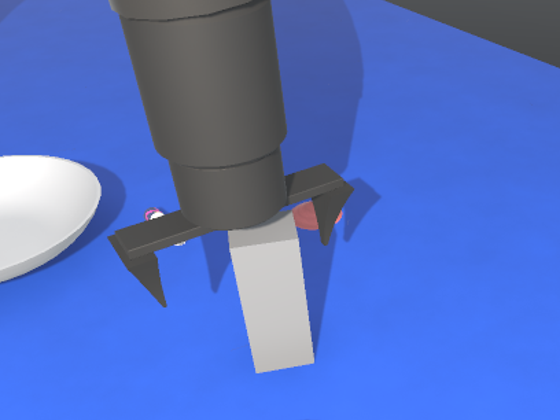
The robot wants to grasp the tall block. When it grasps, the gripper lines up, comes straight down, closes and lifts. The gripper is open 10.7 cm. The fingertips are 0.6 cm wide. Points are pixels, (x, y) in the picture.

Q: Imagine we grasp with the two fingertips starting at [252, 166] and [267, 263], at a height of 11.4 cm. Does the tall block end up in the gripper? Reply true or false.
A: false
